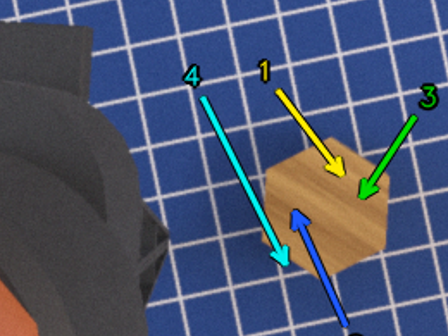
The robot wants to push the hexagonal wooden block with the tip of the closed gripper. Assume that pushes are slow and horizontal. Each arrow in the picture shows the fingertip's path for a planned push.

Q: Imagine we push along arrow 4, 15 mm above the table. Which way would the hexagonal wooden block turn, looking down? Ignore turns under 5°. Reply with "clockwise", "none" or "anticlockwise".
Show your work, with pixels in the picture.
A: The push goes from (203, 98) to (285, 263).
In the picture, it goes mostly down.
The center of mass is at (327, 204).
The push's line passes left of the center of mass.
Pushing down, left of the center of mass, turns it counterclockwise.
Answer: anticlockwise
